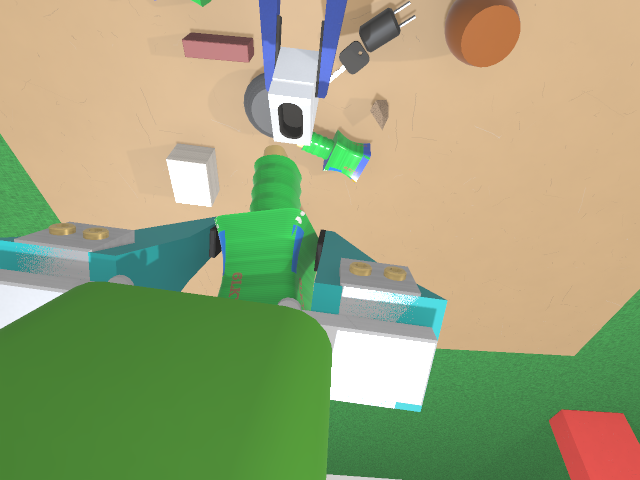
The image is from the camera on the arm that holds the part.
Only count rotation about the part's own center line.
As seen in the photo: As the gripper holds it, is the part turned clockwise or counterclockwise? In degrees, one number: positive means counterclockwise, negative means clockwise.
15
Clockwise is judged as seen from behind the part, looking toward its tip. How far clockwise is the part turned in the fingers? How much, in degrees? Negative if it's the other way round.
-15
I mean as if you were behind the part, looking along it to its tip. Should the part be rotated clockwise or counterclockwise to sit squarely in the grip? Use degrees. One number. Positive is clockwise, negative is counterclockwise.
15
